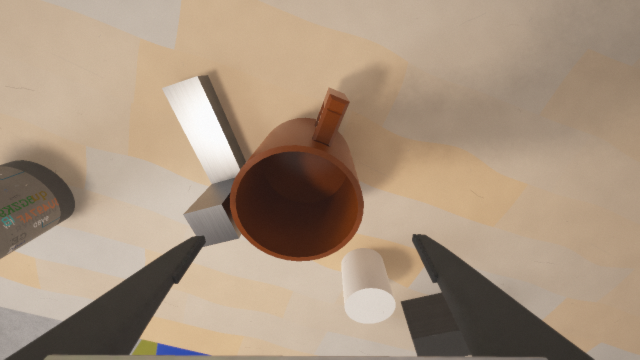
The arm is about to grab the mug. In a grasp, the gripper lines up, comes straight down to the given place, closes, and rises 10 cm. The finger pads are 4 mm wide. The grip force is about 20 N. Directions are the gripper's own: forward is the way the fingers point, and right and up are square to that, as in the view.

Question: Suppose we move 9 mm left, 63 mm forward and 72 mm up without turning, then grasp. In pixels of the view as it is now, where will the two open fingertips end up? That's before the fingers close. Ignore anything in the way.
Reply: (210, 81) and (379, 77)

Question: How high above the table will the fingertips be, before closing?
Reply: 41 mm

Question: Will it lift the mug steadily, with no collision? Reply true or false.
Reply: false

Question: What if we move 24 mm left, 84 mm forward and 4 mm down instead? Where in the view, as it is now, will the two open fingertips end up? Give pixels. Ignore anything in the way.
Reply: (221, 178) and (349, 176)

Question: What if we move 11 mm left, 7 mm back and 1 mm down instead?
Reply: (178, 249) and (393, 247)

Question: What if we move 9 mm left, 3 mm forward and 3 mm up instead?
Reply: (190, 231) and (394, 229)
